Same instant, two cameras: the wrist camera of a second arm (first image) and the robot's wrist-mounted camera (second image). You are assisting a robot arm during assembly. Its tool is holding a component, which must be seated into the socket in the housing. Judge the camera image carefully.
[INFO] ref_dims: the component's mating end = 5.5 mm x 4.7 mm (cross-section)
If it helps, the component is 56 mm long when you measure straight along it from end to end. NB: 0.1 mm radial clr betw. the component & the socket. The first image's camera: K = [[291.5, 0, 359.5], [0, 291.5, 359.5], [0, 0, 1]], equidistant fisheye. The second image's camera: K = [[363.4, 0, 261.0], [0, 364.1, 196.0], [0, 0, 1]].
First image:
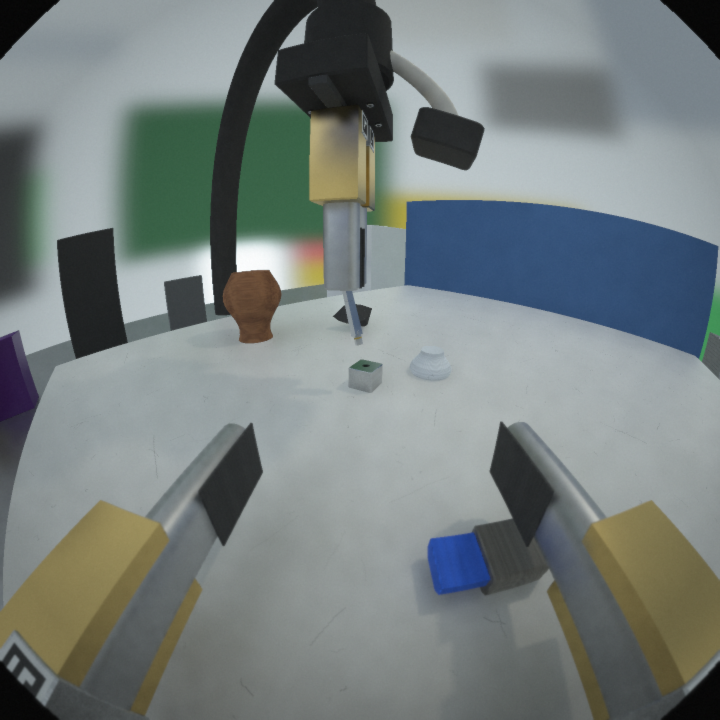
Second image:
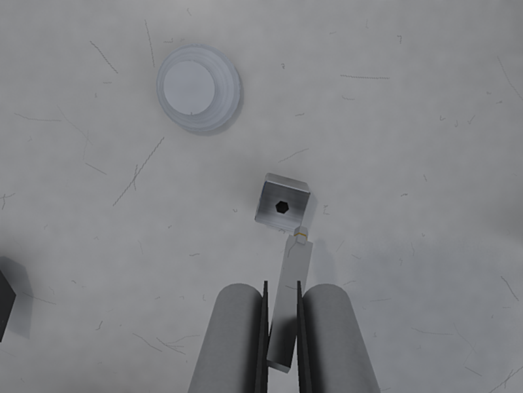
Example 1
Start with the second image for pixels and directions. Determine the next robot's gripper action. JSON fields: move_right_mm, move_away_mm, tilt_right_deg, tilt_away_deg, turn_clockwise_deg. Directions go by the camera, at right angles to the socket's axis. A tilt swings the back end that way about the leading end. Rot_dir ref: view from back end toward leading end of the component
{"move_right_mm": -6.9, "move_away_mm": -4.2, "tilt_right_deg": 11, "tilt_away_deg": -15, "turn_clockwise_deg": -4}
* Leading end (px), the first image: (359, 344)
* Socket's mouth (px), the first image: (365, 365)
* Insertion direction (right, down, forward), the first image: [-0.01, 0.93, 0.38]
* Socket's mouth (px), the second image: (282, 207)
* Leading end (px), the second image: (301, 231)
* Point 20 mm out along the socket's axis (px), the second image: (282, 223)
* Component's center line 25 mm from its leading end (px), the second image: (293, 277)
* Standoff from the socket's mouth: 18.4 mm
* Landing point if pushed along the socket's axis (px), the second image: (299, 215)
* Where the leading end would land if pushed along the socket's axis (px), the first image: (359, 369)
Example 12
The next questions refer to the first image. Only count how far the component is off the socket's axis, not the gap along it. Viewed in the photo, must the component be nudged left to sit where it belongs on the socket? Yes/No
No
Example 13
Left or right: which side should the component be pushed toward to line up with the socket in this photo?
right
